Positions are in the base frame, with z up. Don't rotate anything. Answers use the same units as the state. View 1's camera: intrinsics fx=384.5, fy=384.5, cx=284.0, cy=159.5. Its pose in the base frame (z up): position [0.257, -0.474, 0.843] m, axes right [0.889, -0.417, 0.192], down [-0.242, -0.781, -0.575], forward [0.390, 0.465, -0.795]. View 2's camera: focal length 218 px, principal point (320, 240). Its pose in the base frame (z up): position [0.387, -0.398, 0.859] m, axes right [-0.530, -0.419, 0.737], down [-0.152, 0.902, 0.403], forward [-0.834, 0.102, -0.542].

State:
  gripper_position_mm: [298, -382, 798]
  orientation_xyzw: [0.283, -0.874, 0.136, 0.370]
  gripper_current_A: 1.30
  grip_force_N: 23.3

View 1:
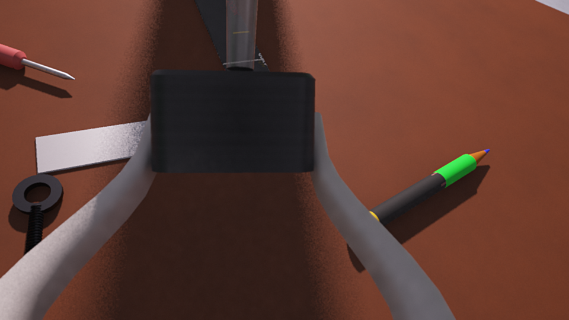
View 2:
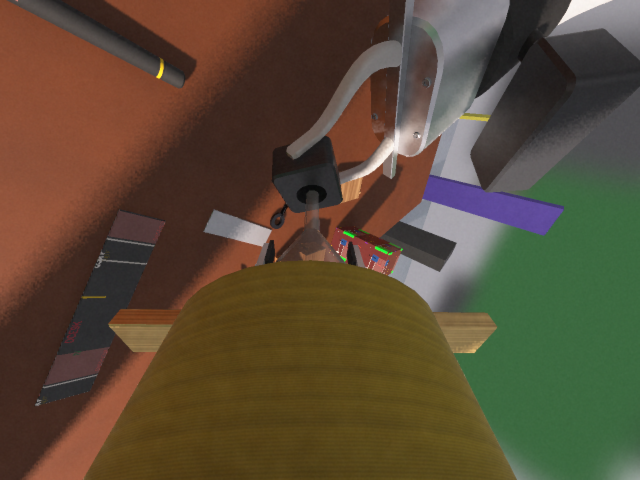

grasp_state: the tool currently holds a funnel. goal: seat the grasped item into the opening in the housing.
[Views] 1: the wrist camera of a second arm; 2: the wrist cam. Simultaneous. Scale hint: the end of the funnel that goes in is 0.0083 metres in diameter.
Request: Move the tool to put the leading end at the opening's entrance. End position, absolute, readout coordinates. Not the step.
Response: [295, -382, 795]

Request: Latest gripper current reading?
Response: 1.30 A
